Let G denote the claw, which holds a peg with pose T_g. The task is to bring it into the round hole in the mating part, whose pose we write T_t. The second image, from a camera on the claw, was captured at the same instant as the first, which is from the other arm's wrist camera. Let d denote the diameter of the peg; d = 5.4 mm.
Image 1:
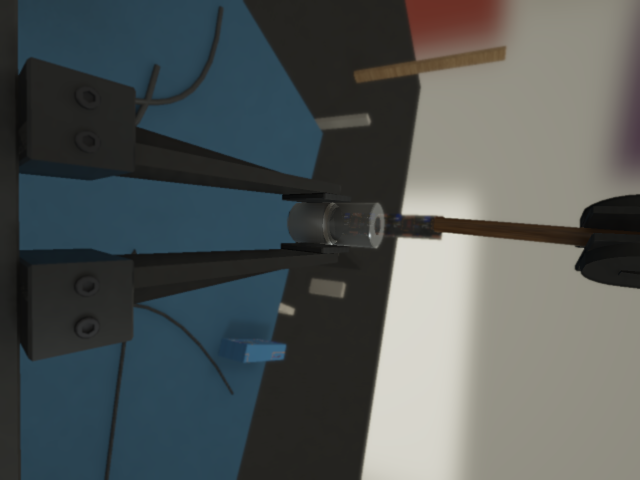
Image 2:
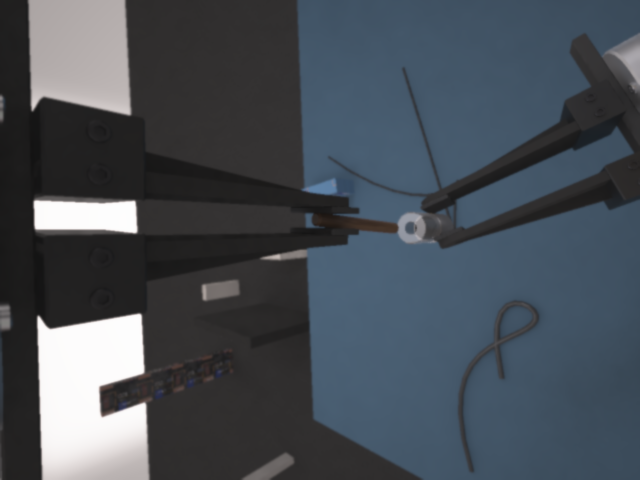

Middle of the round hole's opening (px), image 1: [377, 225]
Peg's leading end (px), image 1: [433, 224]
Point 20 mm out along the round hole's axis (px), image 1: [430, 227]
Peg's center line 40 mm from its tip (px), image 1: [573, 236]
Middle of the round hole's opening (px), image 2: [410, 228]
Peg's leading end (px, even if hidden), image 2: [394, 228]
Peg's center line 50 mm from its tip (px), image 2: [328, 220]
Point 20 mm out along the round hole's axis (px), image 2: [391, 228]
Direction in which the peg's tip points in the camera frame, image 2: [0.68, 0.04, 0.73]
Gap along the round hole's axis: 21.4 mm
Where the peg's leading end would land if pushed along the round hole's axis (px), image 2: [415, 228]
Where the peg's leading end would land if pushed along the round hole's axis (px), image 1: [375, 222]

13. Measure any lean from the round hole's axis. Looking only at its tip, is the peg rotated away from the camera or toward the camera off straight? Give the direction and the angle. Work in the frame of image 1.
Away from the camera, 2°

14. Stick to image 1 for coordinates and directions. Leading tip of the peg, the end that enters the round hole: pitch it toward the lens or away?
Toward the lens

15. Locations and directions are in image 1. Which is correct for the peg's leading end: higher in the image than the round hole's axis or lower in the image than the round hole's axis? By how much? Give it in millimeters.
Higher, 1.4 mm

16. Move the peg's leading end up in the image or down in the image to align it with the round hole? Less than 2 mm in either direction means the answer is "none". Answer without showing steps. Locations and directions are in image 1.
none

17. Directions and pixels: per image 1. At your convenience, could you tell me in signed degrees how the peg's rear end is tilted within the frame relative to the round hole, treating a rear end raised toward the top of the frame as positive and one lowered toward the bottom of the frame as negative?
-3°

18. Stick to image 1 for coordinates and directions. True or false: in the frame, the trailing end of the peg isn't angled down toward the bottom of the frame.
False

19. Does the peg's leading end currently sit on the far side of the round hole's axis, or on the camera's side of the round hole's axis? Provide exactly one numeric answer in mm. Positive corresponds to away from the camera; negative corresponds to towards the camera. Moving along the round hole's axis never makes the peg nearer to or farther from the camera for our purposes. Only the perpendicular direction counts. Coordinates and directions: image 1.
-2.7

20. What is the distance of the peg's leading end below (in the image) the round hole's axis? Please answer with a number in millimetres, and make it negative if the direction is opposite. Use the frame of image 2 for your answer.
0.1

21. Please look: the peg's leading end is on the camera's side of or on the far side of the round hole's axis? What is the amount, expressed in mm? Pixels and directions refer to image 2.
Camera's side, 3.0 mm
